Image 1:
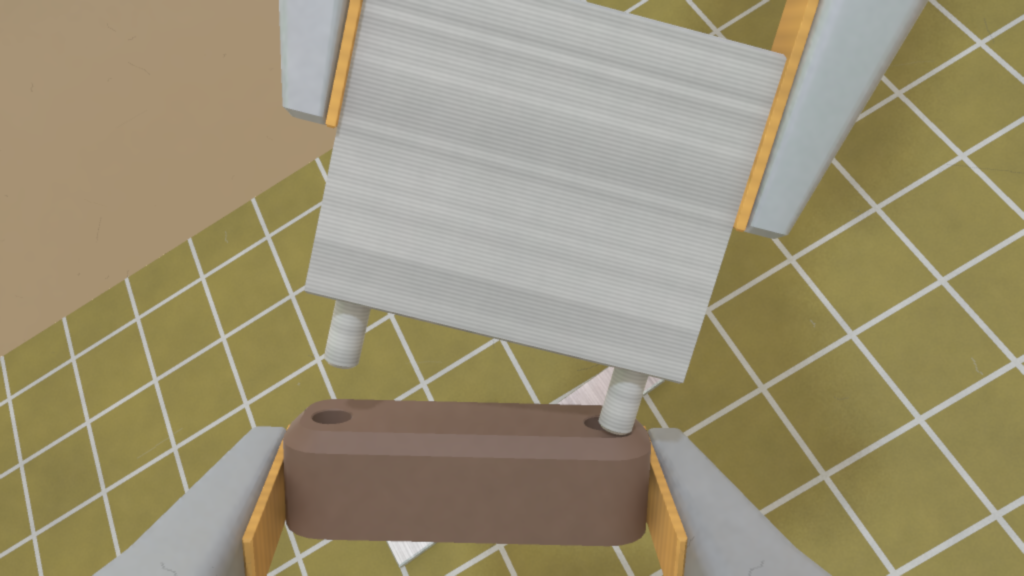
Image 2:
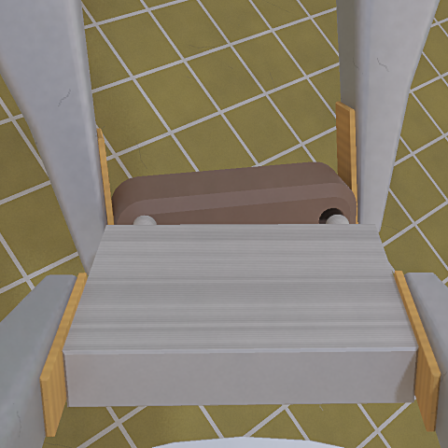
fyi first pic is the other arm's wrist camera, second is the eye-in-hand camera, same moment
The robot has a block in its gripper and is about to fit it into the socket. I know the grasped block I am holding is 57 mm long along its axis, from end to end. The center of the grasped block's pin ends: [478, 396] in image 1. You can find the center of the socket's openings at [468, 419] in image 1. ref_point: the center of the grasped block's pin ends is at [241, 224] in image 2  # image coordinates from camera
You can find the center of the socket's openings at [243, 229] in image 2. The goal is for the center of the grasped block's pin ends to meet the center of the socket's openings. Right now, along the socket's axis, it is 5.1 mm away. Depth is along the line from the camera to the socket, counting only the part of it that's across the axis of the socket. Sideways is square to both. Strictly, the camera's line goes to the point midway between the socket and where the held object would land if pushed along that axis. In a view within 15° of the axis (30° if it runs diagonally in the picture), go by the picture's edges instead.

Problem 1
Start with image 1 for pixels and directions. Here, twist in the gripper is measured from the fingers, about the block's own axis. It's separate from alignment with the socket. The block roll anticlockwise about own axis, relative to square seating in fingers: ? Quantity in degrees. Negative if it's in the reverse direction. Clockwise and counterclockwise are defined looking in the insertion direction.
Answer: 0
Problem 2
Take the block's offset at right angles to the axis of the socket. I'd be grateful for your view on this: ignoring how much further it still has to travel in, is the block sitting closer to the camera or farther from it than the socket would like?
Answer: closer
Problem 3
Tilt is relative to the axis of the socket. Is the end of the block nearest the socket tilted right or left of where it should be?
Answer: left
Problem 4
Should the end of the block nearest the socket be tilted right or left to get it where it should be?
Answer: right
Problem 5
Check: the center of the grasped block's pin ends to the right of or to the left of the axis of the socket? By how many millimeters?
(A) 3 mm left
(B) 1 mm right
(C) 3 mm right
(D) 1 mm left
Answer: B
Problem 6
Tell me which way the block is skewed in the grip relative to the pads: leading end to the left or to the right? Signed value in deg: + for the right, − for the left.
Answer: 0
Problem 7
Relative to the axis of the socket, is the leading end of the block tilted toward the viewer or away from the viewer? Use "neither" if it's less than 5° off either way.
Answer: neither
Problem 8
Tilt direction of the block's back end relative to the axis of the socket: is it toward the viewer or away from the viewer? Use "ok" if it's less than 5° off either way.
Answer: ok
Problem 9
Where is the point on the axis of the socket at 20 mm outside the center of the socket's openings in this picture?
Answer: [469, 291]
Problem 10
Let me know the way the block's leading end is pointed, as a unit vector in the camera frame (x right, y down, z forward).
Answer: [-0.25, 0.94, 0.24]
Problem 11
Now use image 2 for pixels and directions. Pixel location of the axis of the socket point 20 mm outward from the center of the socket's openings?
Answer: [265, 271]
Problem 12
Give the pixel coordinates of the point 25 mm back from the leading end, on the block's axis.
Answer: [241, 280]
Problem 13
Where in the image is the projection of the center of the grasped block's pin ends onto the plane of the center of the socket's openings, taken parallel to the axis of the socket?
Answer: [236, 214]
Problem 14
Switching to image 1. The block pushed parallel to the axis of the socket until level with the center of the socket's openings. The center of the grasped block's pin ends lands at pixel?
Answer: [477, 429]
